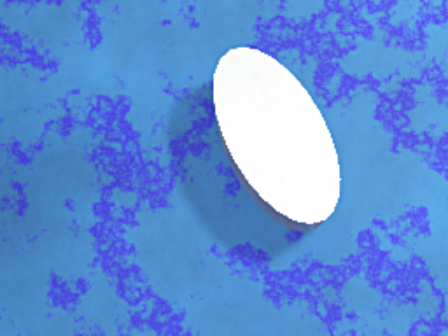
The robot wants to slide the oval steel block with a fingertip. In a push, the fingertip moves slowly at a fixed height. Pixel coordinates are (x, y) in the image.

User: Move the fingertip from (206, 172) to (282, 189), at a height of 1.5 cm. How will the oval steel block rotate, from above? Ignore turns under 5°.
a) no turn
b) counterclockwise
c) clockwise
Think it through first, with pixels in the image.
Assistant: In the image, it goes mostly right.
The center of mass is at (275, 143).
The push's line passes below the center of mass.
Pushing right, below the center of mass, turns it counterclockwise.
Answer: b
